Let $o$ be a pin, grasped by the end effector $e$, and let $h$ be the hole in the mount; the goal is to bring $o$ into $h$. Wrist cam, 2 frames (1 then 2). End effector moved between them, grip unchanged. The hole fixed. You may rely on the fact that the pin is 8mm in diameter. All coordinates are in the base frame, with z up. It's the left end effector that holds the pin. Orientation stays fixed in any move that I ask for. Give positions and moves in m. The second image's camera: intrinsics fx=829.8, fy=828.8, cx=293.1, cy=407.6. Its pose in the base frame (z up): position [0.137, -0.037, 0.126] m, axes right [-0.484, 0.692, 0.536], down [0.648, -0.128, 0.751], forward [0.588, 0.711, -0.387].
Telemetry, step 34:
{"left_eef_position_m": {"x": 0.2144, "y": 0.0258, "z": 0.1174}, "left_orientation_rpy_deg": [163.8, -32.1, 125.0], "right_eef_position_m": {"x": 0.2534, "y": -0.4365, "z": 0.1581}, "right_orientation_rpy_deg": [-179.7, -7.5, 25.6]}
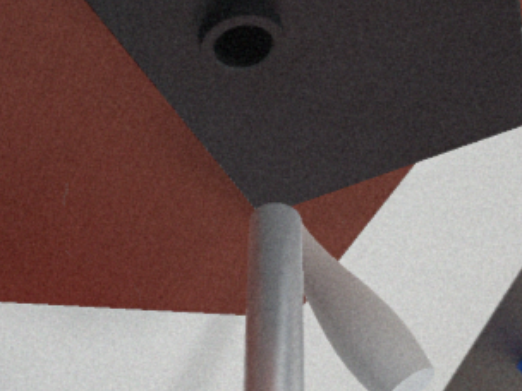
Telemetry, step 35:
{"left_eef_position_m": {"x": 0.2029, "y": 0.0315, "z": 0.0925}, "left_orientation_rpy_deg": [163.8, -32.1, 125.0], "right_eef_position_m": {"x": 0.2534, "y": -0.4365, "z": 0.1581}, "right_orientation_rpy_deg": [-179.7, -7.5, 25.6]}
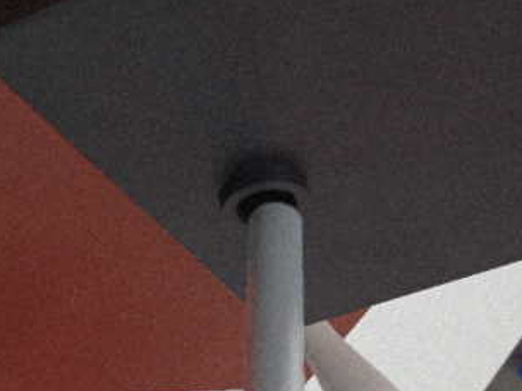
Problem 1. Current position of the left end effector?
{"x": 0.2029, "y": 0.0315, "z": 0.0925}
